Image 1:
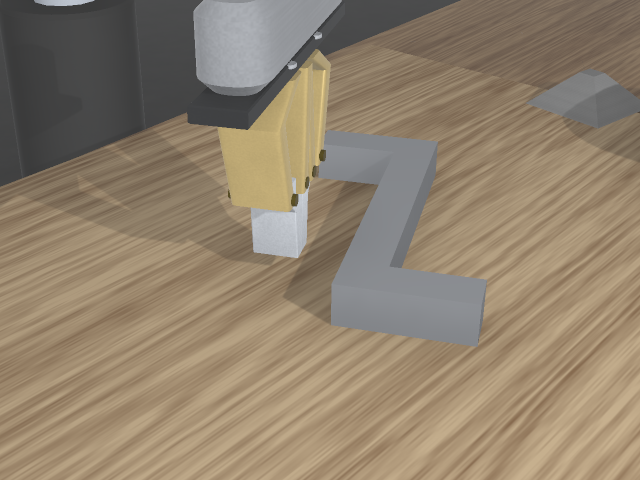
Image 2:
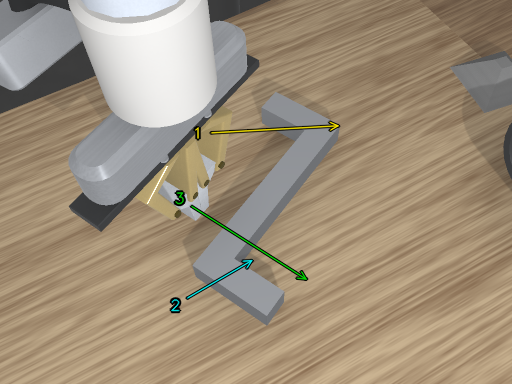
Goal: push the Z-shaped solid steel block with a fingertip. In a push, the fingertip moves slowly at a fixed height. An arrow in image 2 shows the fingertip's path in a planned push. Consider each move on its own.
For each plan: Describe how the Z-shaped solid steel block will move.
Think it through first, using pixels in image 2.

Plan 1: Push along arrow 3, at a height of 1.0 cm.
Center of mass: (271, 197)
Path: (191, 206) to (305, 279)
Looking along the push, its line passes 3.5 cm right of the center of mass.
Pushing on the right turns it counterclockwise.
Answer: It slides, and turns counterclockwise by about 40° (seen from above).

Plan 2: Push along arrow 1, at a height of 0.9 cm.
Center of mass: (271, 197)
Path: (211, 132) to (337, 125)
Looking along the push, its line passes 5.3 cm left of the center of mass.
Pushing on the left turns it clockwise.
Answer: It slides, and turns clockwise by about 25° (seen from above).
